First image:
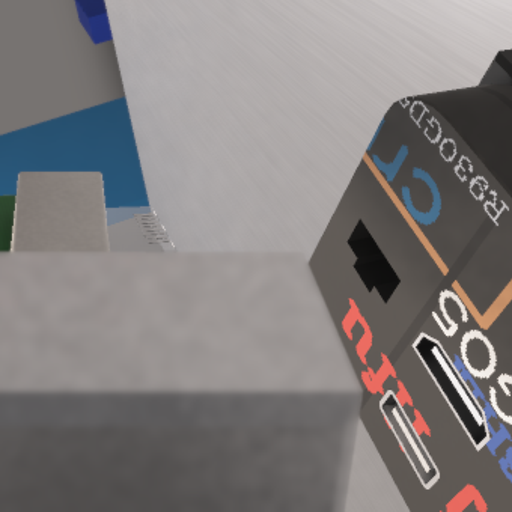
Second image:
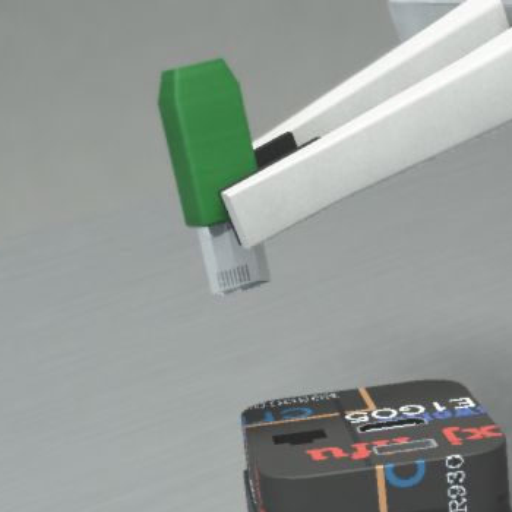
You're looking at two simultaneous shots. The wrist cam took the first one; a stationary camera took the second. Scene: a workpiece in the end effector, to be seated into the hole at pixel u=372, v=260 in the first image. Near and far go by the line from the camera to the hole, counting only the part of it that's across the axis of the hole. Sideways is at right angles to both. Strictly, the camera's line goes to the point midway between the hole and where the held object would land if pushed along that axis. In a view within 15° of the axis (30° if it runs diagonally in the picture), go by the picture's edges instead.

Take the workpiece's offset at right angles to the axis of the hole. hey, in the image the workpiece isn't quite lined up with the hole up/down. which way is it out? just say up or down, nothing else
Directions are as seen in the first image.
up

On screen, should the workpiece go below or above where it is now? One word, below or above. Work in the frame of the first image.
below

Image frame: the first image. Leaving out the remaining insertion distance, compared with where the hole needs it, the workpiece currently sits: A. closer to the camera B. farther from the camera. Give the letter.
B

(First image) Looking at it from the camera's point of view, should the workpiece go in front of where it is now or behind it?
front

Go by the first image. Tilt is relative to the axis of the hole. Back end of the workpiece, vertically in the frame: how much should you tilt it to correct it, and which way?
7°, down

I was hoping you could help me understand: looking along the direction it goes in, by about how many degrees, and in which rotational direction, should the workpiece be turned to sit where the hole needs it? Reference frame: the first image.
20° clockwise
